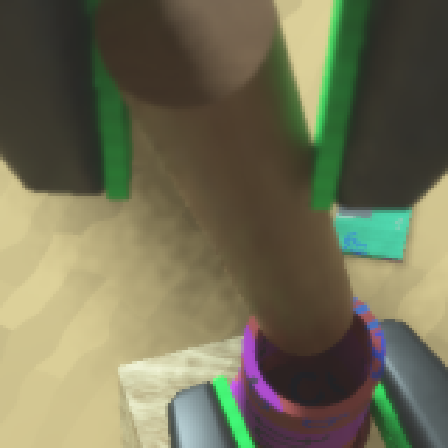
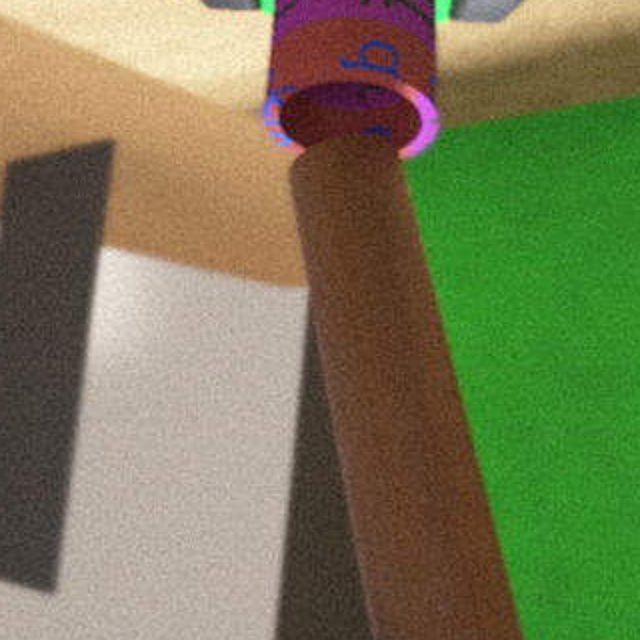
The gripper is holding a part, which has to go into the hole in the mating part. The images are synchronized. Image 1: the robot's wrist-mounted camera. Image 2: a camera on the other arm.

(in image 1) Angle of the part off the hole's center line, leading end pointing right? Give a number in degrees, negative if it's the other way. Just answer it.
9

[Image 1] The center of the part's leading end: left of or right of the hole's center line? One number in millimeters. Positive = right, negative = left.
-2.0

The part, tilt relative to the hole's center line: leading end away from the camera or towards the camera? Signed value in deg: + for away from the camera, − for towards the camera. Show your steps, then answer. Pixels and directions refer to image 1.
Leading end at [305, 306]
50 mm back along its center line: [231, 131]
If it were straight, that would be at [360, 45]
The difference has a component of 103.7 px towards the camera
At about 12.39 px/mm, that's 103.7 / 12.39 = 8.4 mm
Its rear end leans asin(8.4 / 50) = 10° that way, so its leading end points away from the camera
=> 10

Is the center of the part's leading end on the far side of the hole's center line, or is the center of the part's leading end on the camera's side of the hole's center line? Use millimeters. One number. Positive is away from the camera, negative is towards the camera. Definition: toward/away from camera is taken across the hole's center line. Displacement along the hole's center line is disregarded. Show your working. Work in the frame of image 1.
Image 1: leading end at [305, 306], hole at [314, 350]
Image 2: leading end at [344, 168], hole at [350, 122]
Let g be the gap along the axis, d the offset away from image 1's camera, and s the offset to the right in image 1
s ≈ -2.0 mm
In image 1 it looks 4.3 mm out along the axis: 0.35 g + 0.93 d + 0.02 s = 4.3
In image 2 it looks 4.3 mm out along the axis: 0.84 g + 0.45 d - 0.3 s = 4.3
Solving: g = 2.4 mm, d = 3.8 mm
=> 3.8
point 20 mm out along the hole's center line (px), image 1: [332, 277]
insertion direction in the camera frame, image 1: [-0.06, 0.25, 0.97]
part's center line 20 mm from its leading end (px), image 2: [388, 365]
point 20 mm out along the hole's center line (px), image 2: [341, 330]
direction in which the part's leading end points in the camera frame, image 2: [-0.20, -0.86, 0.47]
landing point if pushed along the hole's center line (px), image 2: [345, 146]
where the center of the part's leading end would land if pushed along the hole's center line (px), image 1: [303, 314]

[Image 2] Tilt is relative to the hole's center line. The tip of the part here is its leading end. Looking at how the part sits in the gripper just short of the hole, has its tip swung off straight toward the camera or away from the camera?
Its tip has swung 3° away from the camera.

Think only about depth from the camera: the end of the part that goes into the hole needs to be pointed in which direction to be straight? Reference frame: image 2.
Toward the camera
